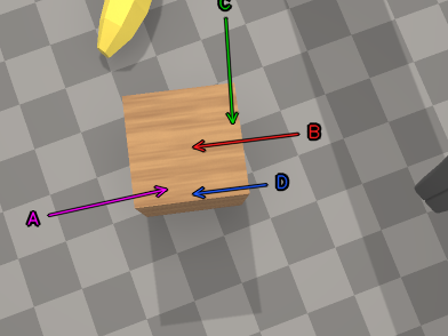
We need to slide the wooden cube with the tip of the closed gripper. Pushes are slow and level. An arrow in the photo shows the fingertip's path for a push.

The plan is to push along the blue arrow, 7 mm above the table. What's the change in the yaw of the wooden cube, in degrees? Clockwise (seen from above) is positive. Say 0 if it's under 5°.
19
